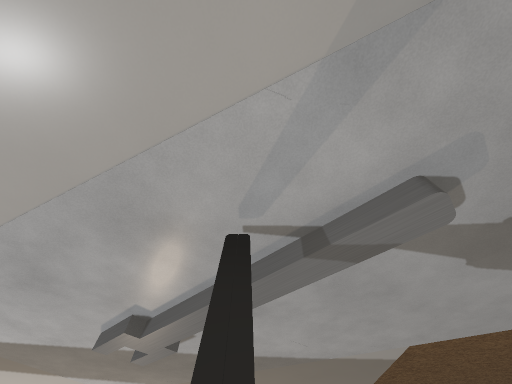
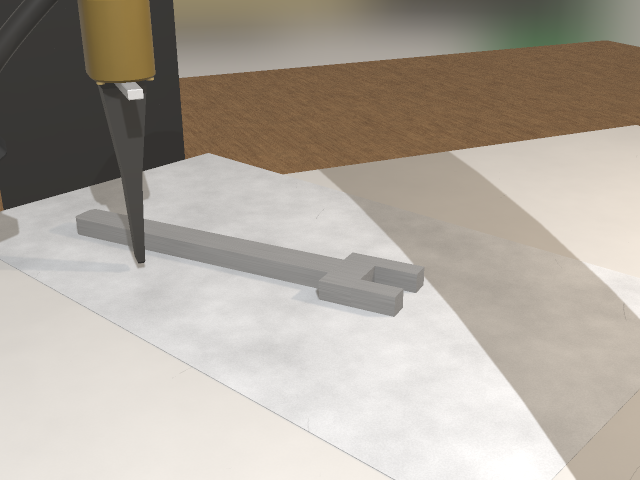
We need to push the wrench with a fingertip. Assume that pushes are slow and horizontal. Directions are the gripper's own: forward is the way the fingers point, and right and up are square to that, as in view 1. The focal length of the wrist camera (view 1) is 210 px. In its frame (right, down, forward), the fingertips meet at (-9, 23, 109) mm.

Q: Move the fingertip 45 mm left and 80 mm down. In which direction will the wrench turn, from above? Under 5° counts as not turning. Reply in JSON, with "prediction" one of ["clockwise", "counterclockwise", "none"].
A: {"prediction": "none"}
